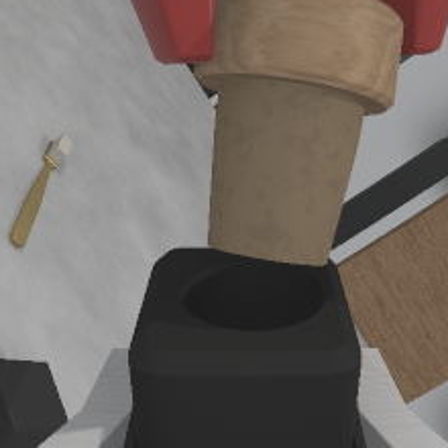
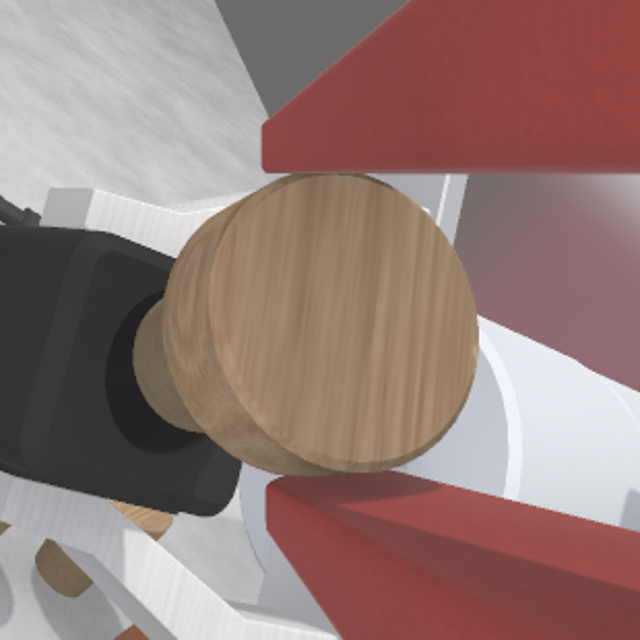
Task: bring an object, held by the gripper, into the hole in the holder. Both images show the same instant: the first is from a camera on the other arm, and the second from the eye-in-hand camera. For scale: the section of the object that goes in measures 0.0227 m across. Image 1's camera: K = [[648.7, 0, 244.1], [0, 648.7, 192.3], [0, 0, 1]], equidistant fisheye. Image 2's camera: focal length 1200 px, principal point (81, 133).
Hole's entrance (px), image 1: (253, 292)
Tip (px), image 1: (267, 254)
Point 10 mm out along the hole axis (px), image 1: (253, 234)
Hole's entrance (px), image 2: (172, 372)
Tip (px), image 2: (198, 360)
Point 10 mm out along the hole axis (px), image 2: (221, 382)
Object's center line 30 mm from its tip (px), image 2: (308, 326)
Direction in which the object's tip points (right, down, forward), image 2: [-0.32, 0.29, 0.90]
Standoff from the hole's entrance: 6.1 mm
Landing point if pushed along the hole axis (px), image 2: (169, 354)
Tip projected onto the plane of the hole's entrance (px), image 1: (266, 288)

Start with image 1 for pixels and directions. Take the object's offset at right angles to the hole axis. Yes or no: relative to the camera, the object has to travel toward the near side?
Yes

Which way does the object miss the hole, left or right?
right

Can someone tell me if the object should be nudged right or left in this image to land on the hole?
It should be nudged left.

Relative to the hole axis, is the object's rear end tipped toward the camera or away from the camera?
Away
